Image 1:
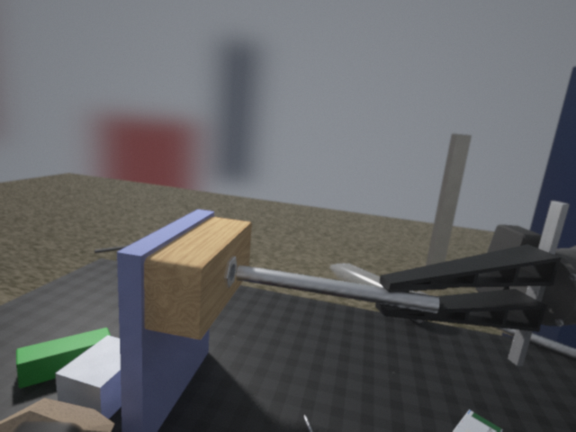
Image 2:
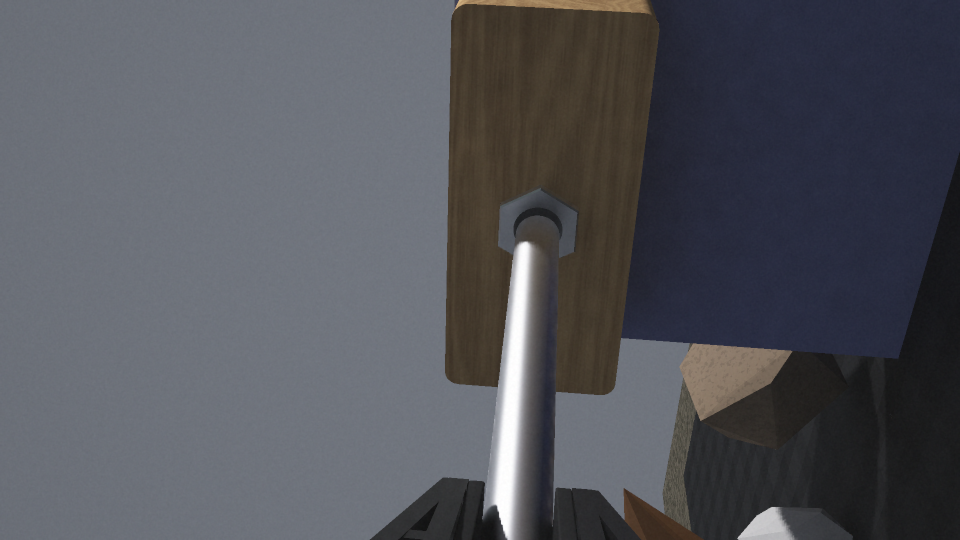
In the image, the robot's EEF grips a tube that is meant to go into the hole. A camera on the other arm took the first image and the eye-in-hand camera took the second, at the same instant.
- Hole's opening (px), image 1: (232, 272)
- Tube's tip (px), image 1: (238, 272)
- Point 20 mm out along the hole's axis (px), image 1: (261, 276)
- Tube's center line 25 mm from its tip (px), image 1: (274, 278)
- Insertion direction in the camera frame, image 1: [-0.98, -0.13, 0.16]
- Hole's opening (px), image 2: (537, 229)
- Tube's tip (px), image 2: (537, 235)
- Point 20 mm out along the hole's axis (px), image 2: (535, 269)
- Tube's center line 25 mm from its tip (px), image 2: (533, 287)
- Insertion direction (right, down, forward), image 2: [0.09, -0.47, 0.88]
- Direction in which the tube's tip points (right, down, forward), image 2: [0.09, -0.47, 0.88]
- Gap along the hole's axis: 4 mm
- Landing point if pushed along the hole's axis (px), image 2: (538, 227)
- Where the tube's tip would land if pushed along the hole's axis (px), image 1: (232, 271)
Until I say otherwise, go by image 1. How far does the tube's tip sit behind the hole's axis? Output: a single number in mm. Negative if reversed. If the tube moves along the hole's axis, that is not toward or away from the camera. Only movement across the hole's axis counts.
+1
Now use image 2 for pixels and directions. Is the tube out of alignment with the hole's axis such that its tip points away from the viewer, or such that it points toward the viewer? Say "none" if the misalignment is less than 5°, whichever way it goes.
none
